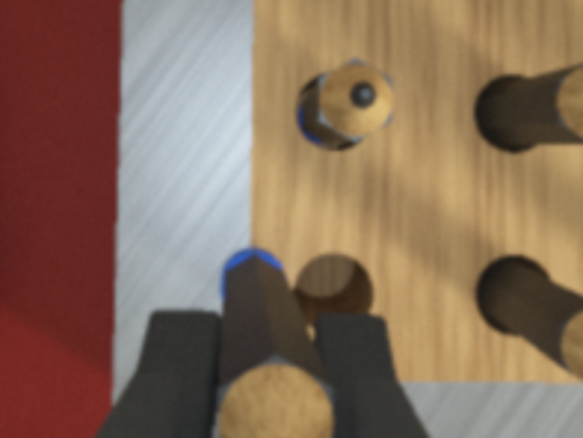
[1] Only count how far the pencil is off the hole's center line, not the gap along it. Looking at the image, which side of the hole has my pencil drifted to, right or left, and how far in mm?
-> Left, 12.3 mm

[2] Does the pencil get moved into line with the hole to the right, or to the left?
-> right

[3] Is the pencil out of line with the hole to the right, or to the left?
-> left

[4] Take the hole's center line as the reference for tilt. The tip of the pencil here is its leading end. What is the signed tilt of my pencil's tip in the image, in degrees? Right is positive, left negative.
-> -2°

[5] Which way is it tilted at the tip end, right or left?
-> left

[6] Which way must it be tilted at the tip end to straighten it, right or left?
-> right

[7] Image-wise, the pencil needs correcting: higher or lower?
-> Lower

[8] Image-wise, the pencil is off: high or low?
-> High

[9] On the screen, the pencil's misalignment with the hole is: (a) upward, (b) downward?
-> (a) upward
